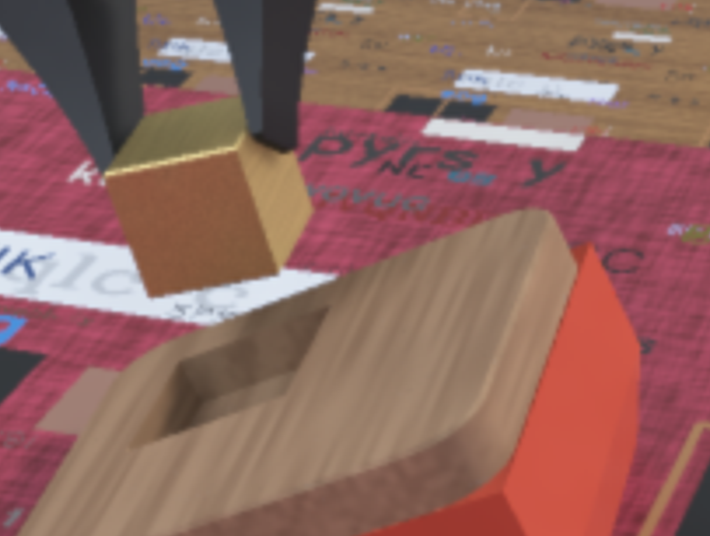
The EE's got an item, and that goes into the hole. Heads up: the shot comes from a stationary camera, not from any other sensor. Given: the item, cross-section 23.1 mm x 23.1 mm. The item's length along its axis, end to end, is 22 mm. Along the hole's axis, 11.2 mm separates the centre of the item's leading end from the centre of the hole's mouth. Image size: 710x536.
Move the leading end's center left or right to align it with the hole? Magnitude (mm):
left, 10.0 mm
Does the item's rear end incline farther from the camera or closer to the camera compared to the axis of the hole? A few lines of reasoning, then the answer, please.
If it were straight, the item would be seen about 73° from end-on
It's seen about 69° from end-on
Its rear end leans 73 - 69 = 4° closer to the camera, so its leading end points farther from the camera
So: closer
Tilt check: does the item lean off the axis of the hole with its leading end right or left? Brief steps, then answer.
Leading end at [232, 256]
20 mm back along its center line: [193, 144]
If it were straight, that would be at [173, 150]
The difference has a component of 19.8 px right
At about 6.25 px/mm, that's 19.8 / 6.25 = 3.2 mm
Its rear end leans asin(3.2 / 20) = 9° that way, so its leading end points left
So: left
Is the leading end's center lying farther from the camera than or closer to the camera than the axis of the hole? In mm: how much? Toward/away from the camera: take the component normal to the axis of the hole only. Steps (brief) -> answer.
Leading end at [232, 256], hole at [229, 377]
Gap along the axis ≈ 11.2 mm
Pushed straight in, it lands at [264, 313]
Its miss has a component of 38.0 px farther from the camera
Scale that way ≈ 1.97 px/mm
Offset = 38.0 / 1.97 = 19.3 mm
So: farther, 19.3 mm
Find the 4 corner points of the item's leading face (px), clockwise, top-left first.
[189, 237], [311, 214], [278, 276], [152, 299]
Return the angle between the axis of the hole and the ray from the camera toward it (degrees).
71°
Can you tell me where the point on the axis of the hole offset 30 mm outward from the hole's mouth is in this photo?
[137, 215]
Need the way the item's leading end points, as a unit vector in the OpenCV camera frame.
[0.29, 0.80, 0.52]
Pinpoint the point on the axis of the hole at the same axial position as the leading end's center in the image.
[195, 318]
